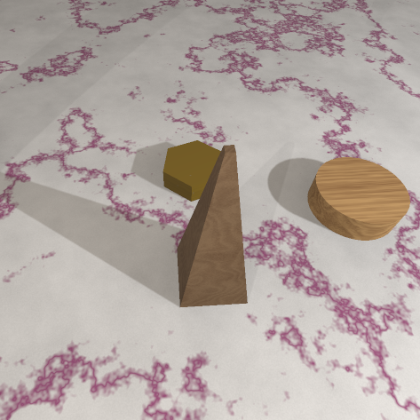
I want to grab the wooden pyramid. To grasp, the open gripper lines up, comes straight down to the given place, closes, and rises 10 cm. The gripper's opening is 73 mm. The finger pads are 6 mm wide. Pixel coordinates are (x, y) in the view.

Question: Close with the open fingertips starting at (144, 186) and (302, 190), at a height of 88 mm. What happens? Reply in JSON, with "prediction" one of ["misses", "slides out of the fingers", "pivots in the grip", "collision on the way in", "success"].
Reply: {"prediction": "success"}
